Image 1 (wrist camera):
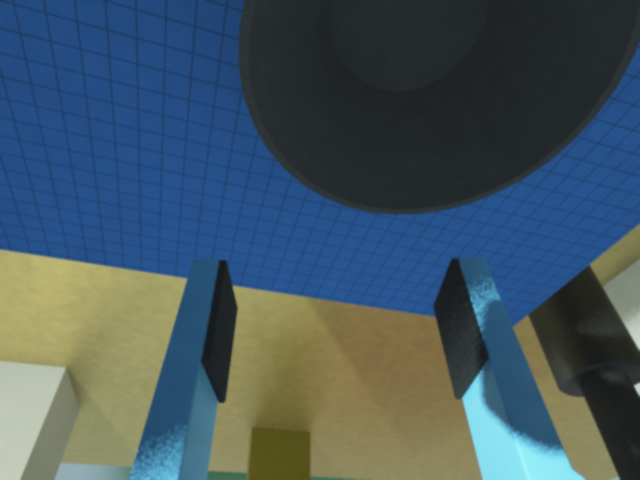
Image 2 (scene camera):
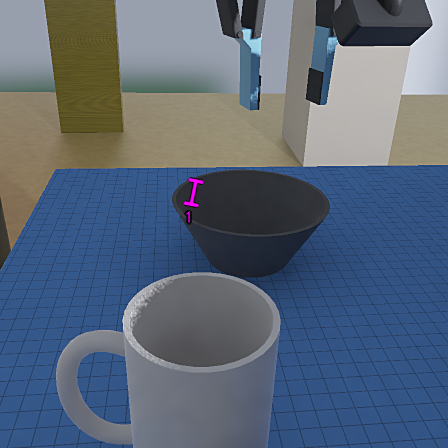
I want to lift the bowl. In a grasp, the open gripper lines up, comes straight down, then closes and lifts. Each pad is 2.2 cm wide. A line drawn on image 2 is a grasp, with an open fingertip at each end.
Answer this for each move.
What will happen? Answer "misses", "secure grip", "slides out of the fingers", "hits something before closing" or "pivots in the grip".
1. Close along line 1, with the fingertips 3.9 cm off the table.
hits something before closing
